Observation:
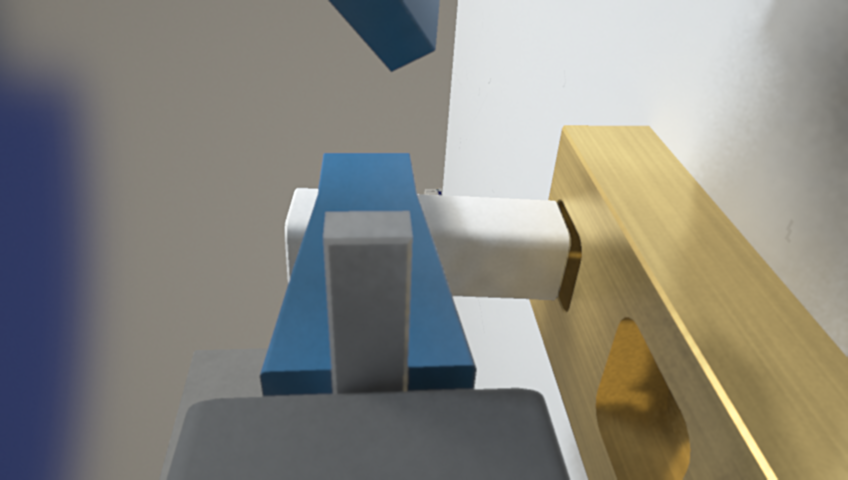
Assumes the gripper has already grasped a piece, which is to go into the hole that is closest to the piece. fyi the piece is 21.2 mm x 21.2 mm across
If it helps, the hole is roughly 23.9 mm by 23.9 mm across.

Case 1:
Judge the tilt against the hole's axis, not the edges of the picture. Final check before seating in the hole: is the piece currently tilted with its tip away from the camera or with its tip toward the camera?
It is tilted with its tip 2° toward the camera.
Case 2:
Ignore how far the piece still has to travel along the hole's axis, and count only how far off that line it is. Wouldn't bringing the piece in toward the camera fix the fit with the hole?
Yes
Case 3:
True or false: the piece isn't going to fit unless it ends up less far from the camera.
True
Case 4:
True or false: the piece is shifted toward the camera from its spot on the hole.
False
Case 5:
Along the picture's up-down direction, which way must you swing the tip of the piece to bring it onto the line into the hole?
Upward
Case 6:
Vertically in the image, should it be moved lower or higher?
Lower
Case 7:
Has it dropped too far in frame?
No
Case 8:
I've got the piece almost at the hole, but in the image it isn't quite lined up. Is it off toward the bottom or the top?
top
